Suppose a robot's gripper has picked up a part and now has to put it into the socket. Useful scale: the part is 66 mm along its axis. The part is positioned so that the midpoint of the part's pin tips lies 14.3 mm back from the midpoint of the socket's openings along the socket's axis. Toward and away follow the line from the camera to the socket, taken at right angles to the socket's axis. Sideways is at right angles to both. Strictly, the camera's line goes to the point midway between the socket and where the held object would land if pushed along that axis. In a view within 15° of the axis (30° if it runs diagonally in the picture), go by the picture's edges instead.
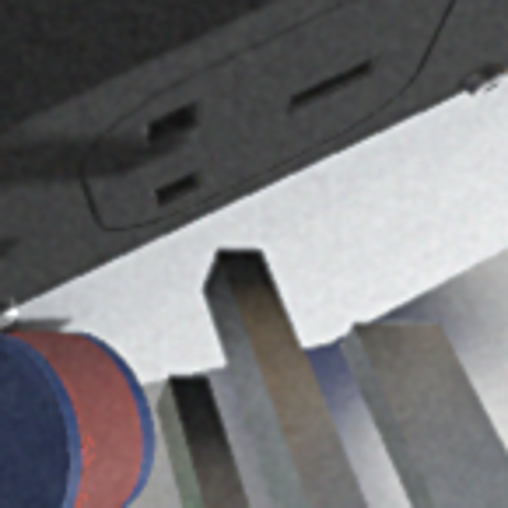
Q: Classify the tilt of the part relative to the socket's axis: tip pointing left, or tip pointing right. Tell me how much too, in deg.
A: 10 deg right

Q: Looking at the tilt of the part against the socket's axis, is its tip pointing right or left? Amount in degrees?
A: 10 deg right

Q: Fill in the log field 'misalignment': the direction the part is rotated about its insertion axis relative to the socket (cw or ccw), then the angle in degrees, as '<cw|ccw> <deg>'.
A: cw 20

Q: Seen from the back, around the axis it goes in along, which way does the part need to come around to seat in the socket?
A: Counterclockwise

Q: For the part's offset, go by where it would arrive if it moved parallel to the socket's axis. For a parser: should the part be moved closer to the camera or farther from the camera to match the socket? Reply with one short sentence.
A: It should be moved closer to the camera.

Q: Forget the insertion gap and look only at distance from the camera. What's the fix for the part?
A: Move it toward the camera.

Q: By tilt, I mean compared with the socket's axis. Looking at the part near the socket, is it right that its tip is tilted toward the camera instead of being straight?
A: No

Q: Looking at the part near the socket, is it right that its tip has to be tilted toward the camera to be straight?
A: Yes
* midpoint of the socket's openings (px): (264, 117)
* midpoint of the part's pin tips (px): (305, 328)
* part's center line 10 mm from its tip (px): (362, 466)
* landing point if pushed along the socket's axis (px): (210, 169)
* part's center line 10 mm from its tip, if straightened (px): (387, 466)
